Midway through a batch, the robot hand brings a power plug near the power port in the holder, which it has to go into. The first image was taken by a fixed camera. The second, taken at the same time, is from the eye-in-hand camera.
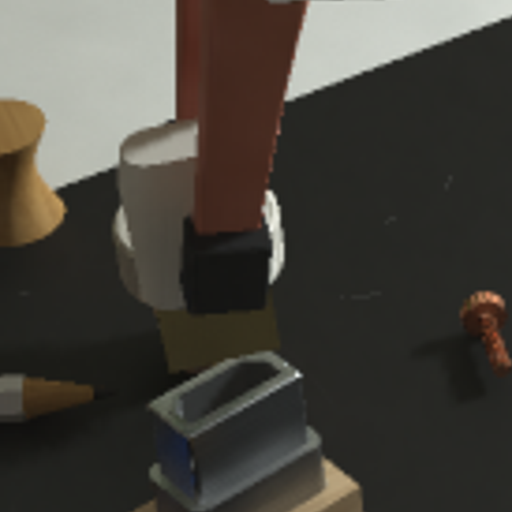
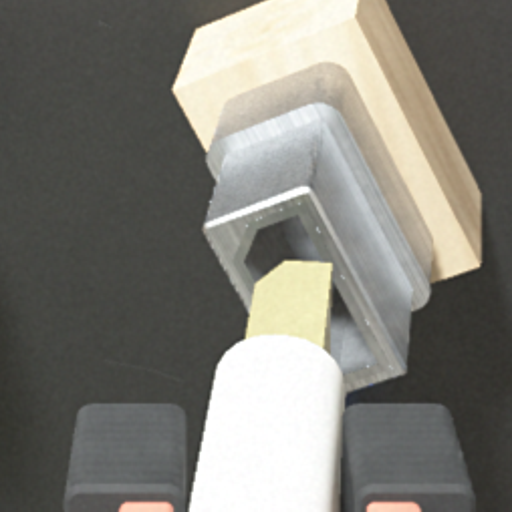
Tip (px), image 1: (222, 348)
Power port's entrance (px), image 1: (224, 388)
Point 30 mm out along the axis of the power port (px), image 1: (202, 256)
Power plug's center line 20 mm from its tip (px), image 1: (205, 261)
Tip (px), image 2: (293, 341)
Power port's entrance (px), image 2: (305, 301)
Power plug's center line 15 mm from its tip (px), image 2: (280, 433)
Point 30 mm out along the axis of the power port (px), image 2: (273, 478)
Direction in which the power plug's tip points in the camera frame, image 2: [0.12, -0.42, 0.90]
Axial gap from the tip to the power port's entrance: 8.9 mm
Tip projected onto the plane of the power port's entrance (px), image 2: (301, 294)
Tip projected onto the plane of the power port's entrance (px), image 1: (228, 385)
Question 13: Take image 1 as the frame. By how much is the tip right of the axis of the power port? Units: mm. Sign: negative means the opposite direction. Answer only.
0.8
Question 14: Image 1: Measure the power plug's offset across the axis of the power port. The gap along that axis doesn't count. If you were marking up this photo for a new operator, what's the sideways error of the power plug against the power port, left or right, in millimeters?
Right, 0.8 mm
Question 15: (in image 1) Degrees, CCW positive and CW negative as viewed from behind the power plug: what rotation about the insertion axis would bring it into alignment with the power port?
26°
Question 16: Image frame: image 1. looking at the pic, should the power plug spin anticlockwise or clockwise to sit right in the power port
anticlockwise
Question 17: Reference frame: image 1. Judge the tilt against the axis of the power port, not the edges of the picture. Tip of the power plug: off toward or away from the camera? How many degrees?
Away, 2°
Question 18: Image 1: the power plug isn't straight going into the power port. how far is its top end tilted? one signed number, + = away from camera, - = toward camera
-2°
